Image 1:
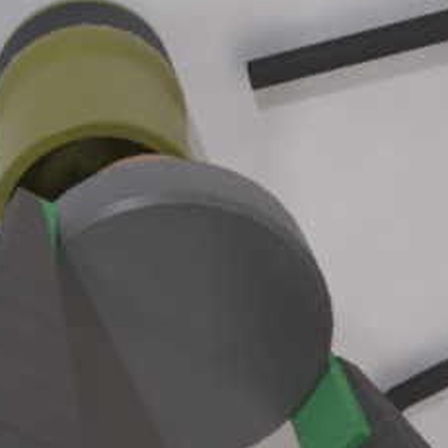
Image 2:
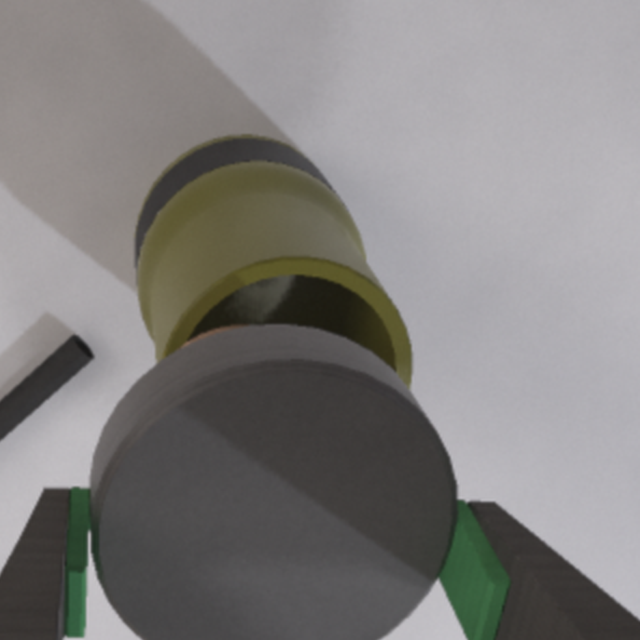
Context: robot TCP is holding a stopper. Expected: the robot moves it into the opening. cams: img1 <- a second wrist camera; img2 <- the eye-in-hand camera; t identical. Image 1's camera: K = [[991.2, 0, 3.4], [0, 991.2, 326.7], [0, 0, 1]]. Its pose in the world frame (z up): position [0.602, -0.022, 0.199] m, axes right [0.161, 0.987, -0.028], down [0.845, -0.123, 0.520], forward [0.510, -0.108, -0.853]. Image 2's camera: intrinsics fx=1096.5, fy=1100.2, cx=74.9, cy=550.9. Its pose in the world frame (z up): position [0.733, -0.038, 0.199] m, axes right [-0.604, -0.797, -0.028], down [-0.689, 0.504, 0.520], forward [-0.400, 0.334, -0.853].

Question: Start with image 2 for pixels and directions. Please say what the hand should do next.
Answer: Shift the stopper 7.5 mm right and 1.4 mm closer to the camera. Then guide it straight in.
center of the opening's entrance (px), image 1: [98, 227]
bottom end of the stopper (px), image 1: [148, 230]
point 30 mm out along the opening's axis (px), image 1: [111, 325]
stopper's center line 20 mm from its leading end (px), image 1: [158, 292]
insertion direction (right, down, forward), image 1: [0.03, -0.52, 0.85]
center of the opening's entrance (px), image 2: [285, 382]
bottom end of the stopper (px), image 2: [236, 412]
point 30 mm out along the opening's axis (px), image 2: [320, 484]
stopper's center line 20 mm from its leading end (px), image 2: [256, 479]
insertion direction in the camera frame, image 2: [0.03, -0.52, 0.85]
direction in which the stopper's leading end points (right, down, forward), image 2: [0.00, -0.52, 0.86]
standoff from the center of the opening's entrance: 1.8 mm
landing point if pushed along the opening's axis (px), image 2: [235, 407]
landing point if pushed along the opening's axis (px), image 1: [147, 225]
